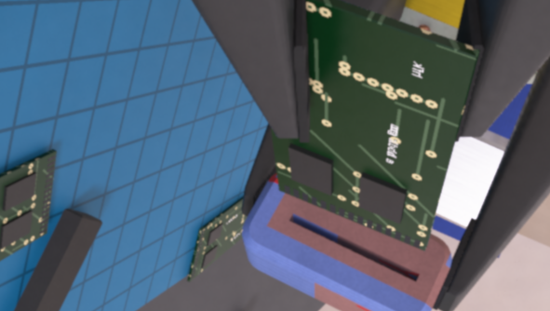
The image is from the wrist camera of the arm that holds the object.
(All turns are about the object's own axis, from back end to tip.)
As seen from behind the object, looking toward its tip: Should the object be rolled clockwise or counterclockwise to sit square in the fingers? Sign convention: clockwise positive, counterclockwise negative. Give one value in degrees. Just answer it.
-25
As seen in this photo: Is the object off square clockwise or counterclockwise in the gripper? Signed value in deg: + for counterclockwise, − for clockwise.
-25
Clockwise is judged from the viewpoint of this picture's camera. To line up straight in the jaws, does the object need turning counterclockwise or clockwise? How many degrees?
counterclockwise, 25 degrees
